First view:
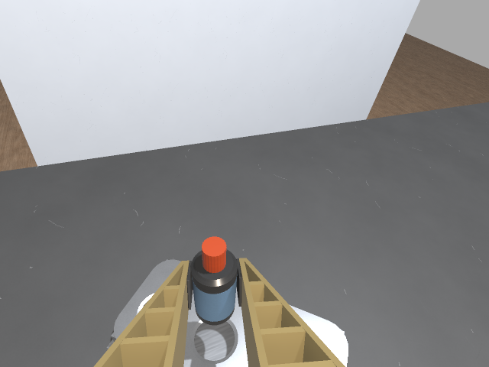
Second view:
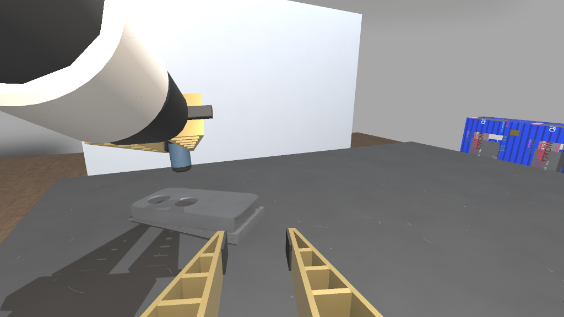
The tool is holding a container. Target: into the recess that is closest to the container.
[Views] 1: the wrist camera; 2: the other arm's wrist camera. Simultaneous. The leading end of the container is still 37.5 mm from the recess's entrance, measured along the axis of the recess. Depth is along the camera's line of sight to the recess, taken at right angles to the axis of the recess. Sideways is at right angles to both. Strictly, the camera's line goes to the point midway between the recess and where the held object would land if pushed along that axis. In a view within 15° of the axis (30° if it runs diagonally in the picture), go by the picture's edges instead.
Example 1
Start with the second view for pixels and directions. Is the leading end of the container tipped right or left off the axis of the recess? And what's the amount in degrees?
0.0 degrees
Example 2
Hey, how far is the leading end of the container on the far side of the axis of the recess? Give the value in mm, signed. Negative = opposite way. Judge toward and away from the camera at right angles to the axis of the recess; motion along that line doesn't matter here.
0
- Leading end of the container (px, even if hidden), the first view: (215, 307)
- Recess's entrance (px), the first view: (214, 337)
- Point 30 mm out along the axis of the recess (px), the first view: (214, 314)
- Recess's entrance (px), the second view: (186, 201)
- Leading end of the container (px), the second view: (182, 170)
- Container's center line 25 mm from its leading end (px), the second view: (179, 148)
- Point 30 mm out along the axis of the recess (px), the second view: (182, 176)
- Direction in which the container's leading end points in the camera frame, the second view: [0.05, 0.97, 0.23]
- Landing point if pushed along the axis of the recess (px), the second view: (186, 201)
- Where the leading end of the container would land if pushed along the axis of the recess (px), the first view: (215, 336)
